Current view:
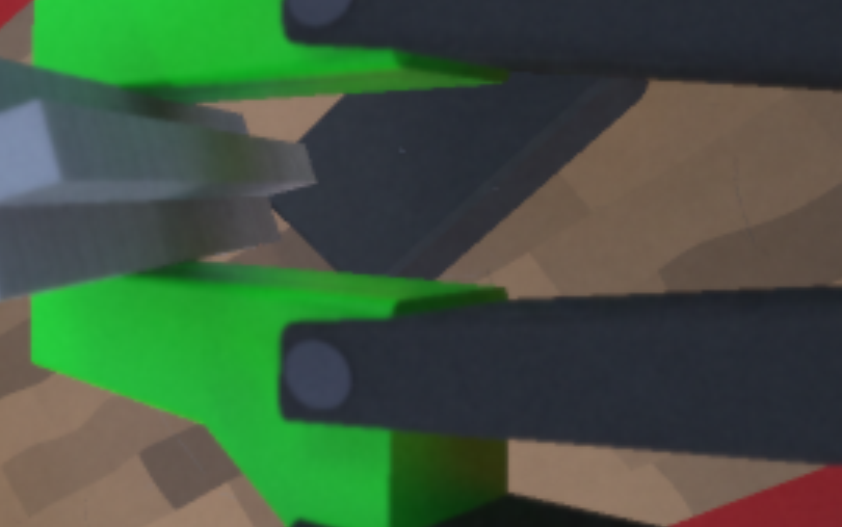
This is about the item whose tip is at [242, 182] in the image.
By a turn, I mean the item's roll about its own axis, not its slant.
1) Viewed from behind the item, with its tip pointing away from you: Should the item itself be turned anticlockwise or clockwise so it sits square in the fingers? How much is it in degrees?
17° clockwise
